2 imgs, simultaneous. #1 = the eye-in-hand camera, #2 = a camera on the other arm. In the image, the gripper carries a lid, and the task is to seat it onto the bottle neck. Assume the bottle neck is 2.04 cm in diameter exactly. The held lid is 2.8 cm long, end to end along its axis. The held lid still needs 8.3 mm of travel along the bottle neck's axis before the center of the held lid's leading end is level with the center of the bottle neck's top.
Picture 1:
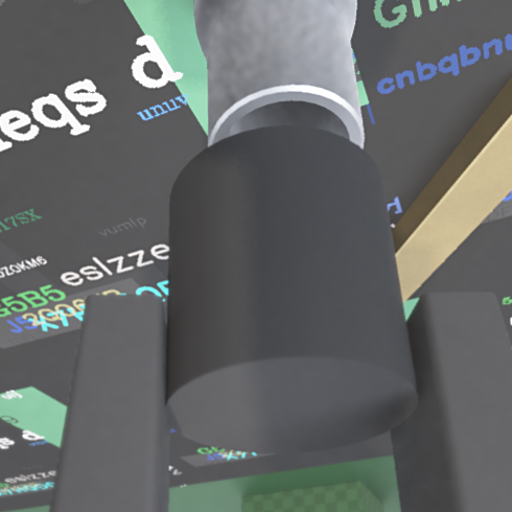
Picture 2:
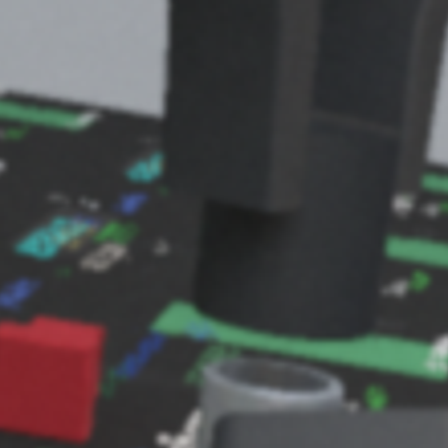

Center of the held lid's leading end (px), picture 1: (275, 206)
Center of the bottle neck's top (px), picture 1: (285, 152)
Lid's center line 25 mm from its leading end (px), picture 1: (287, 385)
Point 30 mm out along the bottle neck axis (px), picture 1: (301, 355)
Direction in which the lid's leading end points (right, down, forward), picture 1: [-0.02, -0.90, 0.43]
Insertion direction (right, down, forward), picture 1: [-0.02, -0.90, 0.43]
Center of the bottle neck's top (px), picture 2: (274, 377)
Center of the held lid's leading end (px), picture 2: (283, 318)
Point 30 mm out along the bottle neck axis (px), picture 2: (301, 170)
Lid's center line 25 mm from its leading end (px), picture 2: (306, 145)
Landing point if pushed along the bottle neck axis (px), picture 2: (275, 374)
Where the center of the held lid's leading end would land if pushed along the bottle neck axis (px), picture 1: (272, 156)

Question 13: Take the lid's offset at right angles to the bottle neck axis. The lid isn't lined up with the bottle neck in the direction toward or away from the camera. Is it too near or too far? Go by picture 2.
Too far

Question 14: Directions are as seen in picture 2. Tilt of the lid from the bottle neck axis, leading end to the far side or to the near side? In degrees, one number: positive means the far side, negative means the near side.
0
